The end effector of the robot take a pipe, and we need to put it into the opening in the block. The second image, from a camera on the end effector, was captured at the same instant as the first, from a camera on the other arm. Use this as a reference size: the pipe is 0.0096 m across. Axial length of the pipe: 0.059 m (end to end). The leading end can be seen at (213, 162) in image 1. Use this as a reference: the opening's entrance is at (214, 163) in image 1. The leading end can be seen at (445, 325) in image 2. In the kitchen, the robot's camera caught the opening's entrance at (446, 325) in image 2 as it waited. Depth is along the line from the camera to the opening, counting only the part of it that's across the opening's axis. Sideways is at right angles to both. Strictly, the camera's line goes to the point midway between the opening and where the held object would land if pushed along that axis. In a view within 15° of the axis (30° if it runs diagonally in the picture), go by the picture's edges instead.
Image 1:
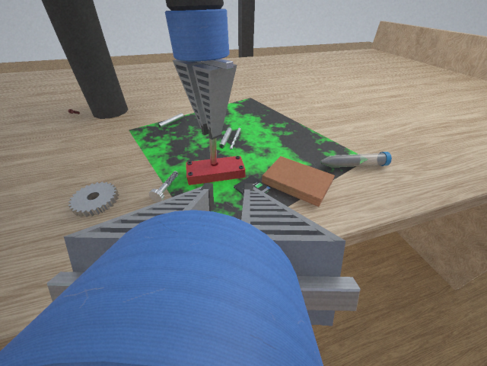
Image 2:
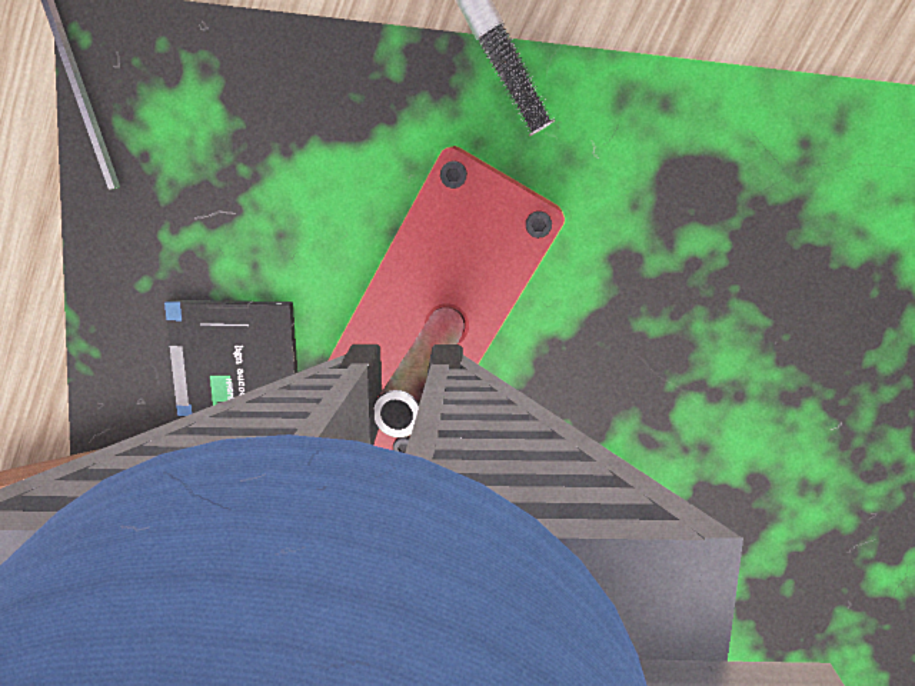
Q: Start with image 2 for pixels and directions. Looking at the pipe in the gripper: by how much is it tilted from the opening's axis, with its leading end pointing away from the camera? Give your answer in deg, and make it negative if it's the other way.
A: -2
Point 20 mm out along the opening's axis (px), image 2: (438, 346)
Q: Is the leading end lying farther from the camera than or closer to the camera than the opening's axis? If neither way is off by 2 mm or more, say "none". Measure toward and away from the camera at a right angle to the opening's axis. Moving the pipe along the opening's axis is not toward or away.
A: none
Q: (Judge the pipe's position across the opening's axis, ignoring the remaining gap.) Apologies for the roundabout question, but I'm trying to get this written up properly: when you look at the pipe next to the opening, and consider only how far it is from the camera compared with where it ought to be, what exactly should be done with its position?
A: Move it farther from the camera
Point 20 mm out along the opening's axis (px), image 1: (213, 152)
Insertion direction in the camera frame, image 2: [0.08, -0.28, 0.96]
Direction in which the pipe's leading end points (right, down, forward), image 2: [0.14, -0.30, 0.94]
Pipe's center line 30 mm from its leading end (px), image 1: (213, 144)
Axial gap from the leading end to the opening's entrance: 3.3 mm
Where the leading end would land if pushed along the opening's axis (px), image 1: (213, 163)
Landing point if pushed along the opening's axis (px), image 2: (447, 322)
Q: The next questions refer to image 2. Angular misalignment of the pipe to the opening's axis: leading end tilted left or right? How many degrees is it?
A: Right, 3°
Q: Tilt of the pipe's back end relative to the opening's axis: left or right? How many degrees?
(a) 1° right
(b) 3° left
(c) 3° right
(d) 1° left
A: b
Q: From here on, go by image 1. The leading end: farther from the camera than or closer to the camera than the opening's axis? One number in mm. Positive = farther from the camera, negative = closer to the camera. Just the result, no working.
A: -0.4
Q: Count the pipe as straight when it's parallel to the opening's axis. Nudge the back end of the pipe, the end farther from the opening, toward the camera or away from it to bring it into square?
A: Away from it
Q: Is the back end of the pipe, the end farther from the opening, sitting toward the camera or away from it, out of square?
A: Toward the camera
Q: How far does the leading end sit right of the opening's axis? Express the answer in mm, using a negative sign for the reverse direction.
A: -0.7
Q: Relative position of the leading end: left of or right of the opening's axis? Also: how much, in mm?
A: Left, 0.7 mm
